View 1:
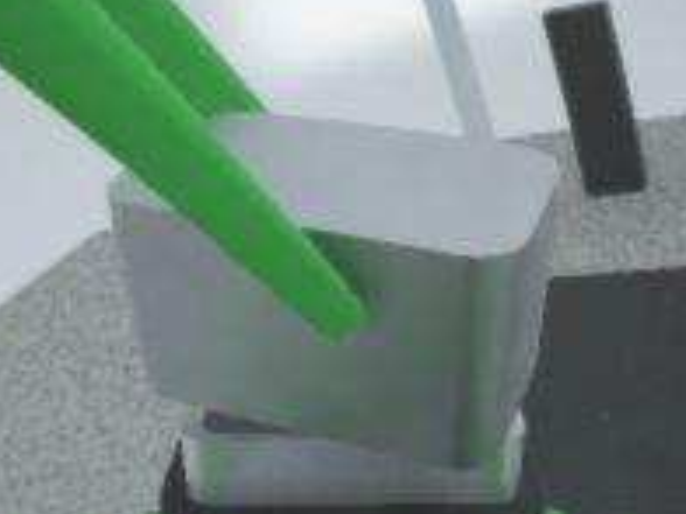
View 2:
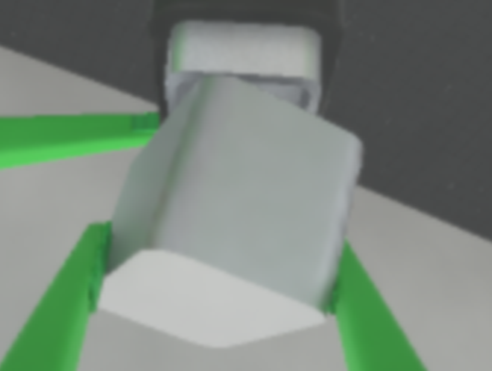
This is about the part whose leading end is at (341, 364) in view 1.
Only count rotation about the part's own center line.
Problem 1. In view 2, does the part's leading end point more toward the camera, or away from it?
away

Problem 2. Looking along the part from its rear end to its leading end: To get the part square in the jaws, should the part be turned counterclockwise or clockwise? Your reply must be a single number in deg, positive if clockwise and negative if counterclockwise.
-22

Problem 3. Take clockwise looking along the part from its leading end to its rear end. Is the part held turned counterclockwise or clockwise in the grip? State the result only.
counterclockwise

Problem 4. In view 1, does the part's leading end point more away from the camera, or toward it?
away

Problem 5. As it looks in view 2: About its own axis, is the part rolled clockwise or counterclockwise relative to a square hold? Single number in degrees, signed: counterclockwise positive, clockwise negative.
-22
